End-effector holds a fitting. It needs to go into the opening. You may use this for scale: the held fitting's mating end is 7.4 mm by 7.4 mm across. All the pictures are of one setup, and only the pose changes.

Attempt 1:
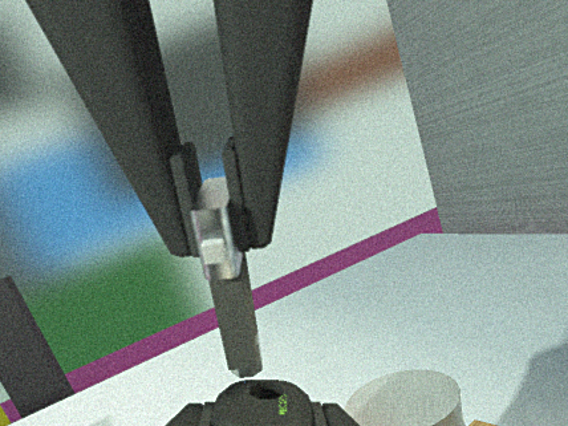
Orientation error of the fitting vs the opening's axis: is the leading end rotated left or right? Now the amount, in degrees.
8 degrees right
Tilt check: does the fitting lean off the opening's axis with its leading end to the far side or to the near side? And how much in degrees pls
10 degrees to the far side
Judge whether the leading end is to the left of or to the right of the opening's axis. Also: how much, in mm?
4 mm left
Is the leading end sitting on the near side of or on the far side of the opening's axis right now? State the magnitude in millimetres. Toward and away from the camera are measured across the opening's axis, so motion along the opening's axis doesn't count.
6 mm to the far side
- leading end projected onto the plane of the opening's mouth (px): (247, 378)

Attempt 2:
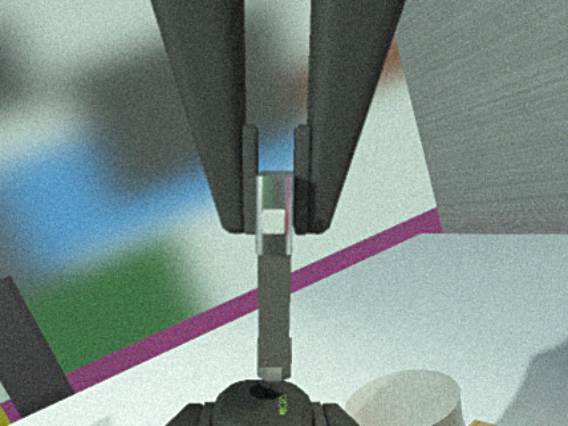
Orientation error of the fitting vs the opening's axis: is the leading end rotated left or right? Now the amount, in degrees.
0 degrees
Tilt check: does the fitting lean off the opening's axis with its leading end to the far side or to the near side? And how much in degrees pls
0 degrees
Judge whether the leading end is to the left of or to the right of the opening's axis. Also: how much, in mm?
2 mm right
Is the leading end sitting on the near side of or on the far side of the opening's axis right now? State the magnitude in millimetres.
2 mm to the near side
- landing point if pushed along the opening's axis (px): (274, 394)

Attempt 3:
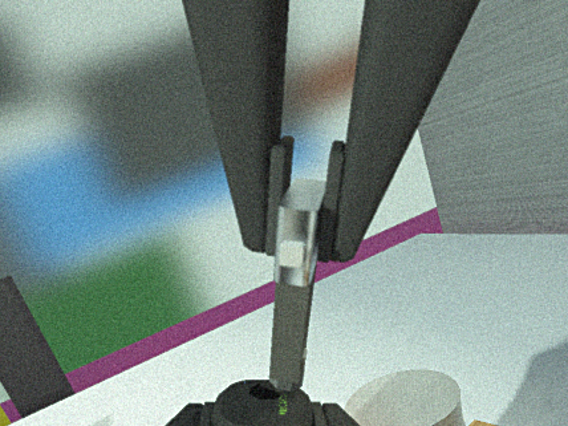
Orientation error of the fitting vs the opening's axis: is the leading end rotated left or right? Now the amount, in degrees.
3 degrees left
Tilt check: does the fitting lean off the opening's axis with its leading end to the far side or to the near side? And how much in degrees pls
9 degrees to the far side
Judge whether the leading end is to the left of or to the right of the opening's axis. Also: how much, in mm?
5 mm right
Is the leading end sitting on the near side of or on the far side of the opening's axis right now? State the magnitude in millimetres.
0 mm
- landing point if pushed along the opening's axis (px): (286, 391)
